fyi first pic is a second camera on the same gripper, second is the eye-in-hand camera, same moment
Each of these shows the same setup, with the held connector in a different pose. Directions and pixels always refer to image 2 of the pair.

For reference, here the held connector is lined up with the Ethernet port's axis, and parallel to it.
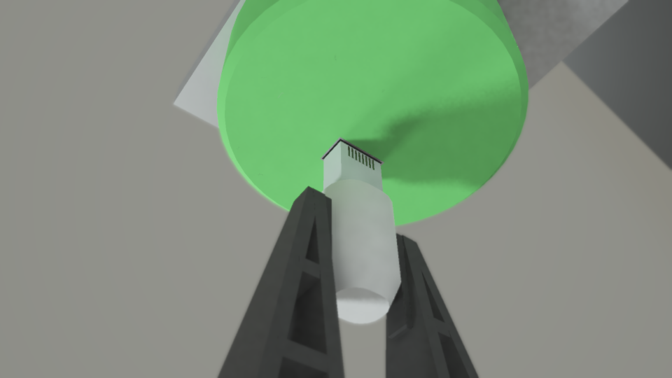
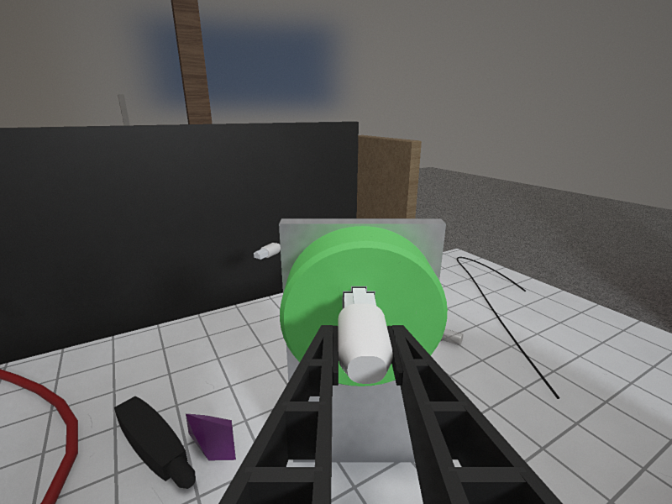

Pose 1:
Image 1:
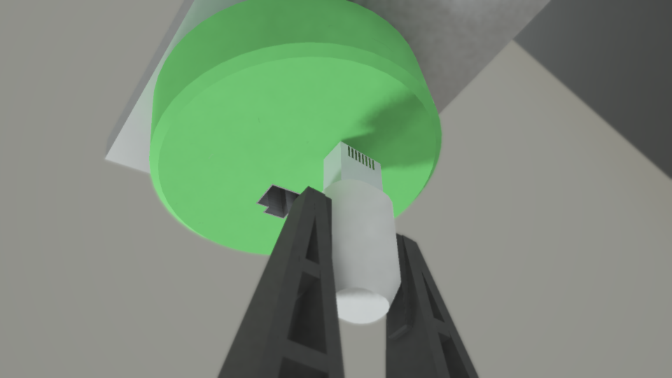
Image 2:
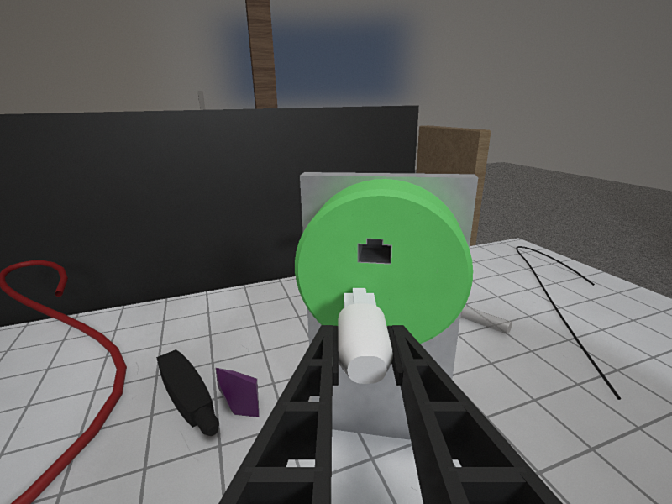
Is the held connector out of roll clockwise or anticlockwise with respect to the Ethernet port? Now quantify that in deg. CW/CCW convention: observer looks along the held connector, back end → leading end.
clockwise, 1.0°

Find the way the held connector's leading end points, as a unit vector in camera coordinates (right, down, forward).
[0.00, -0.37, 0.93]

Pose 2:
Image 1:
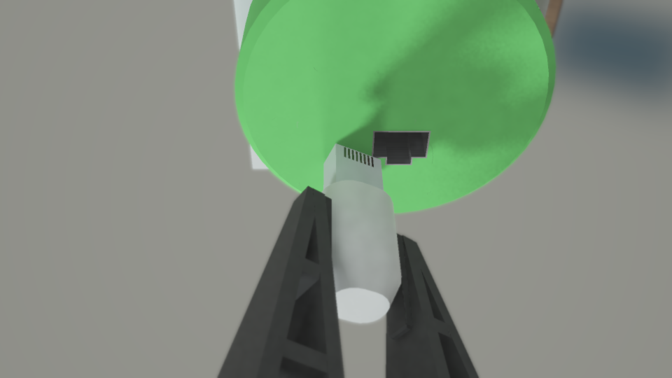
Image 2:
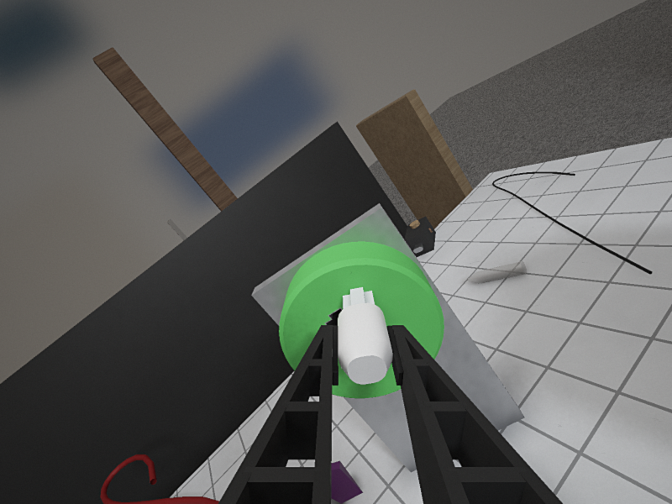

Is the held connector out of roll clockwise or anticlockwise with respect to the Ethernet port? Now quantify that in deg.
clockwise, 24.4°

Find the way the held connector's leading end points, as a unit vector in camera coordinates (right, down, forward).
[0.00, -0.37, 0.93]

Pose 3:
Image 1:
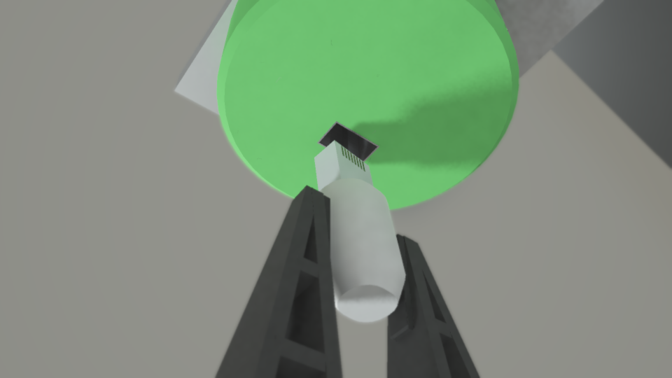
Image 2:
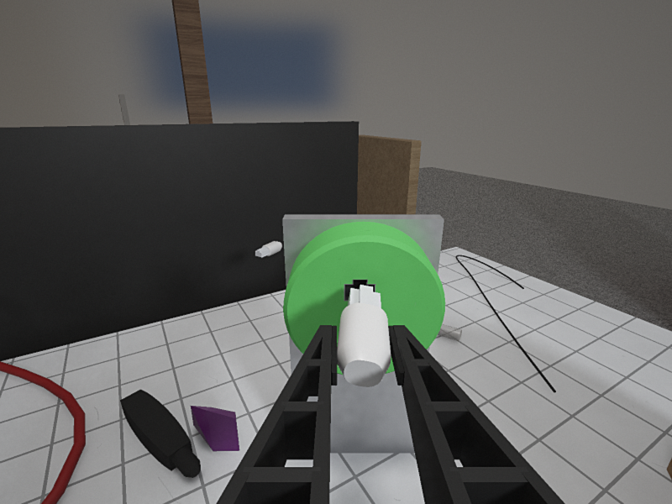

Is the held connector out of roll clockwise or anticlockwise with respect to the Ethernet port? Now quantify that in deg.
clockwise, 9.3°

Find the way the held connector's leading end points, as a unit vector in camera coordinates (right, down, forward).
[0.07, -0.42, 0.90]

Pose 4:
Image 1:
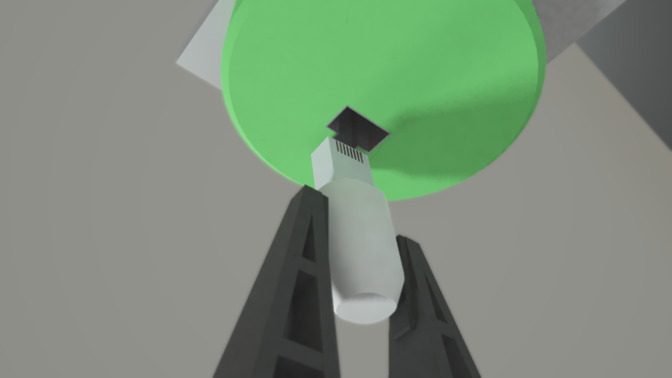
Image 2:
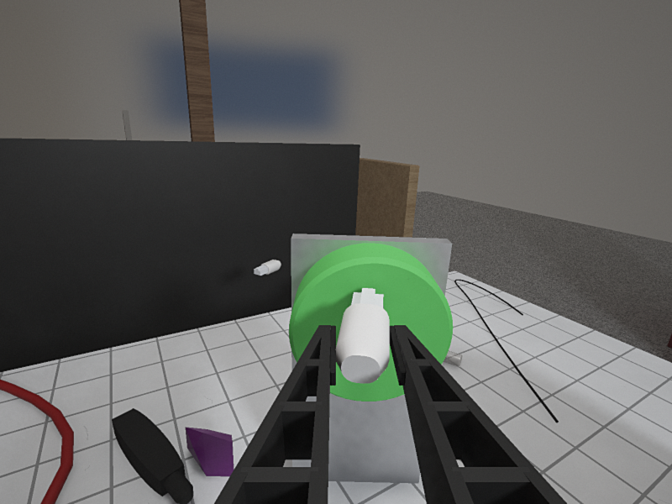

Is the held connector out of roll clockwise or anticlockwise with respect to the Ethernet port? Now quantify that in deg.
anticlockwise, 0.6°

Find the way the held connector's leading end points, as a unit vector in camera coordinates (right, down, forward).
[0.13, -0.36, 0.92]
